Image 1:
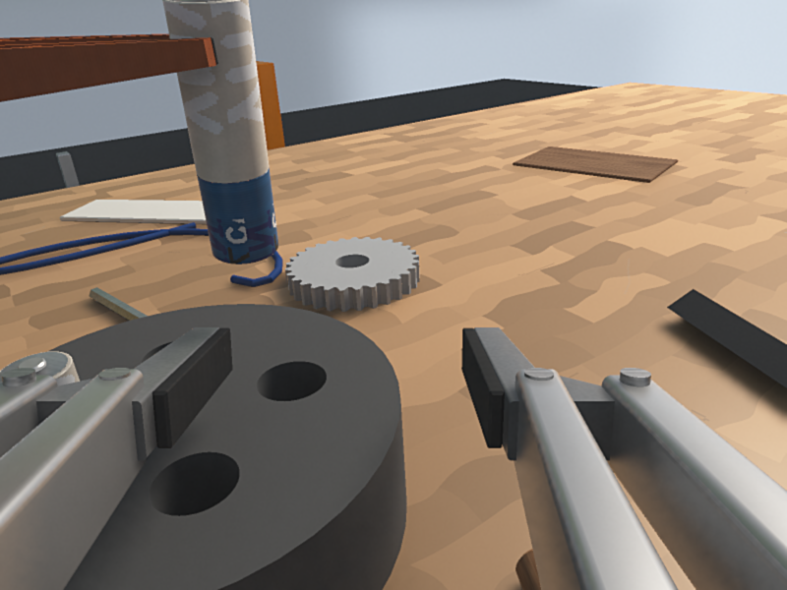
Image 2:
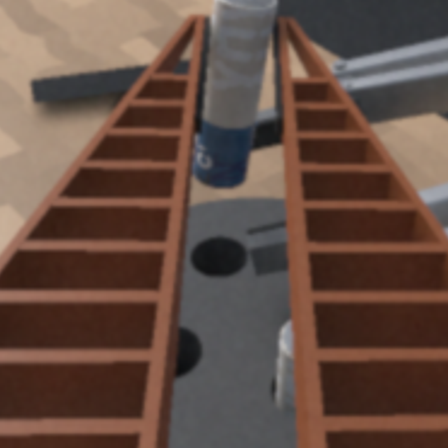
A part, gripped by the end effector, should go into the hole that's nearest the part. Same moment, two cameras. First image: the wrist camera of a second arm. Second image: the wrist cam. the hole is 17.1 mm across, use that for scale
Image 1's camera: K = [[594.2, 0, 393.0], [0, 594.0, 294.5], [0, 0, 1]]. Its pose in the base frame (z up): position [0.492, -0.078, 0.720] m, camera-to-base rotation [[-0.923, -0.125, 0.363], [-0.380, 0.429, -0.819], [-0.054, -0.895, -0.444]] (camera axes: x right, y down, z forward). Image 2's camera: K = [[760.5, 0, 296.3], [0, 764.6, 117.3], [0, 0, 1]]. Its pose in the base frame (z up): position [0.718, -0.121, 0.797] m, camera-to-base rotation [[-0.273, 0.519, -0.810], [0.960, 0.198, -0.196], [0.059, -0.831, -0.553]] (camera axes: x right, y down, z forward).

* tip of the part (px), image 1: (245, 249)
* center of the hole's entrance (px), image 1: (291, 380)
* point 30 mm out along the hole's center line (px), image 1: (274, 268)
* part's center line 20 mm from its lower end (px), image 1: (231, 161)
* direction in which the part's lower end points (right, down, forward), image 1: [0.00, 0.83, 0.55]
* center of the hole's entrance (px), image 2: (219, 256)
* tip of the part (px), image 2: (219, 174)
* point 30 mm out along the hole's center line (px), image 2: (219, 175)
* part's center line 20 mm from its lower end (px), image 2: (229, 108)
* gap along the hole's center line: 34.8 mm
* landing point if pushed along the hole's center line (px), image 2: (219, 270)
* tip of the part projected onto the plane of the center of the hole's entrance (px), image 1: (269, 380)

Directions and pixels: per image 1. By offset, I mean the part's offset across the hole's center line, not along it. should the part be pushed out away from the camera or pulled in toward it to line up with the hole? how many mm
pulled in toward the camera, 1.6 mm

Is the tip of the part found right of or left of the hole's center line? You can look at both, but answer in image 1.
left

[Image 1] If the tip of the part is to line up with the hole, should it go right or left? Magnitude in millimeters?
5.4 mm right

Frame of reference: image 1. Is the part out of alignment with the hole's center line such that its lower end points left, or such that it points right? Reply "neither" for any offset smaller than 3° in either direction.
neither

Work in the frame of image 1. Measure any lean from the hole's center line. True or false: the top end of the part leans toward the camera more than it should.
True

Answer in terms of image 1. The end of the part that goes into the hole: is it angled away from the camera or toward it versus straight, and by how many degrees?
Away from the camera, 7.6°
